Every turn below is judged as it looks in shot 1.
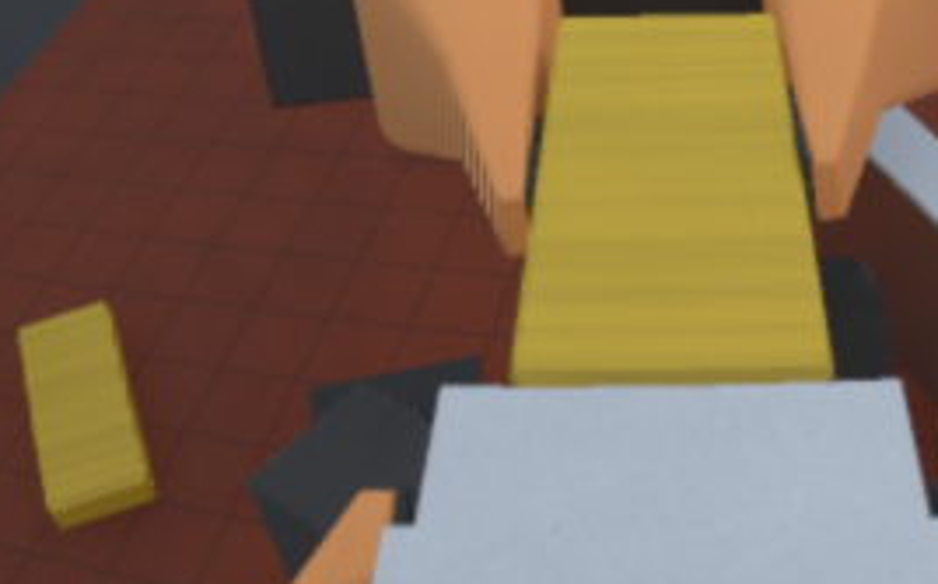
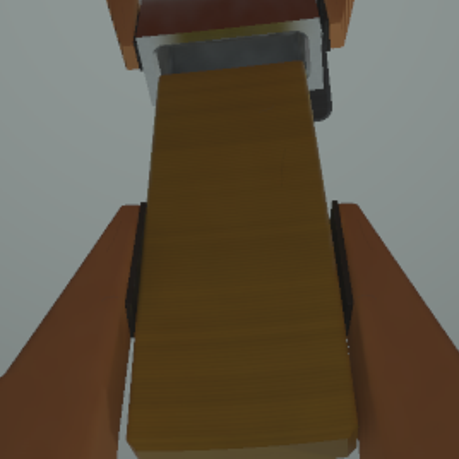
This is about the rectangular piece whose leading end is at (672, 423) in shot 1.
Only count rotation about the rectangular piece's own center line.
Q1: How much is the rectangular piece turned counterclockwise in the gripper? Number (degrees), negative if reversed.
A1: -6

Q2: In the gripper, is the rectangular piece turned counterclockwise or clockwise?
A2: Clockwise

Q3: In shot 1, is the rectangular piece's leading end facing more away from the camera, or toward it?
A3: Toward
